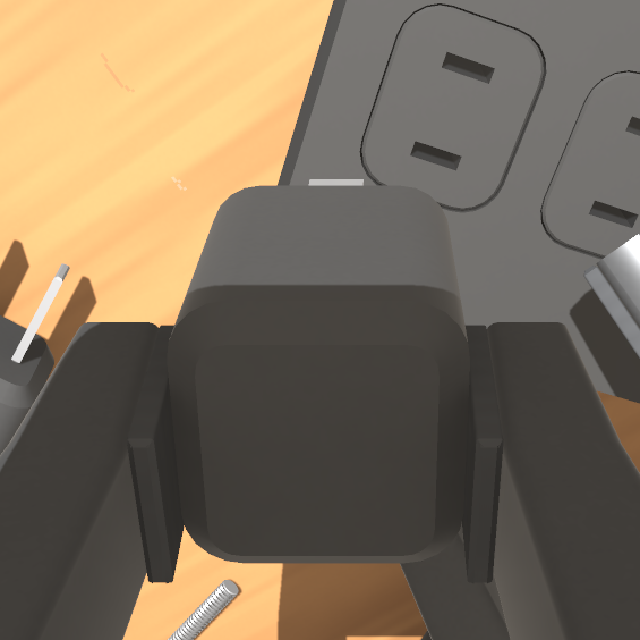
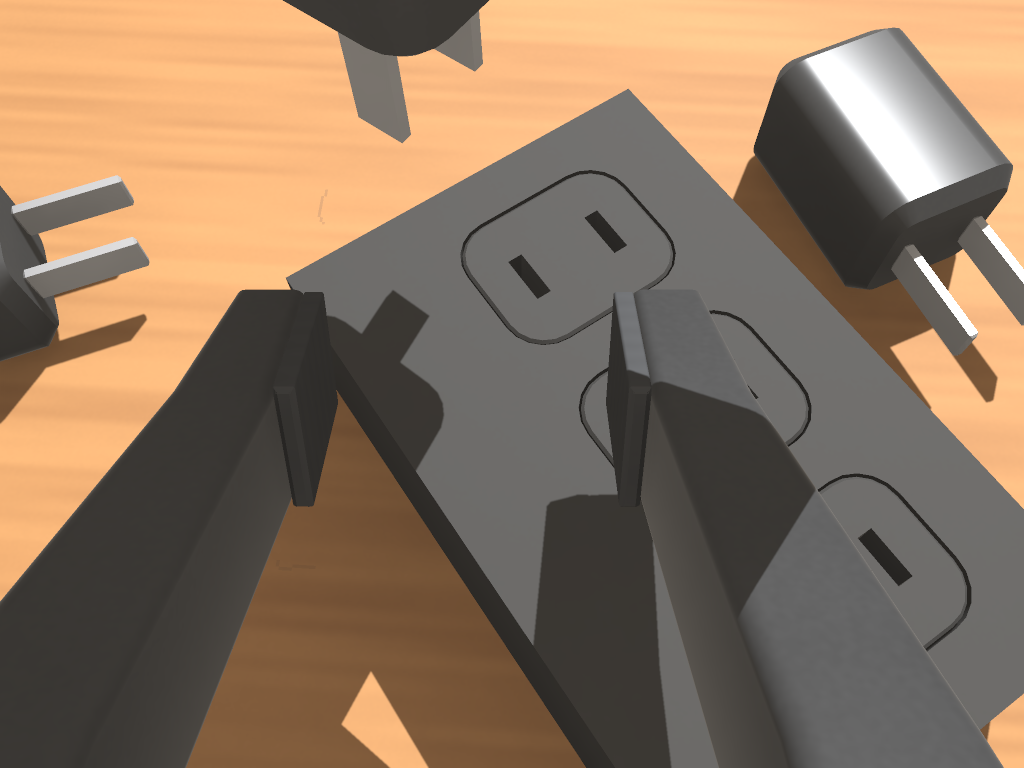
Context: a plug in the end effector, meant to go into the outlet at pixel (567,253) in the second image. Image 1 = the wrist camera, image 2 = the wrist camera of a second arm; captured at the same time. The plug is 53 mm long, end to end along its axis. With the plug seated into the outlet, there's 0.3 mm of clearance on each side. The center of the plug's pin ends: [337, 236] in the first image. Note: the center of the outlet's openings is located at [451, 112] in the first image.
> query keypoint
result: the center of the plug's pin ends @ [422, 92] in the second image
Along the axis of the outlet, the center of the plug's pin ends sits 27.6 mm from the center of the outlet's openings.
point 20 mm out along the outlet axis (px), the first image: [466, 154]
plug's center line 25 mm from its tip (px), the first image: [330, 318]
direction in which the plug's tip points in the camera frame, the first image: [0.00, -0.49, 0.87]
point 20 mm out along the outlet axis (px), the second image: [575, 160]
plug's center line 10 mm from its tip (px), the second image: [411, 22]
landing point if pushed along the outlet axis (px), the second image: [440, 231]
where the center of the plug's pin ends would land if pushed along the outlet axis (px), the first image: [336, 167]
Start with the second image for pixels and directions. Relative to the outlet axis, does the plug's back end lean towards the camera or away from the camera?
away
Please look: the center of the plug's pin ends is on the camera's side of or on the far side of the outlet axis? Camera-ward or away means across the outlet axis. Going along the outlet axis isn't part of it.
far side
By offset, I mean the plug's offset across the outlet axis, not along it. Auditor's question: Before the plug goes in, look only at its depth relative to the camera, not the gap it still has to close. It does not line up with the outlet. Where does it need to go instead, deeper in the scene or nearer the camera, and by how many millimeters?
Nearer the camera, 4.2 mm
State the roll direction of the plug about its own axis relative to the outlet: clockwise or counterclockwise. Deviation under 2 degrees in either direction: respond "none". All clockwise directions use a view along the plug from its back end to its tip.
counterclockwise
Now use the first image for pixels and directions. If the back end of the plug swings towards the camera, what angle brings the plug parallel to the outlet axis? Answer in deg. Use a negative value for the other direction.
-1.1
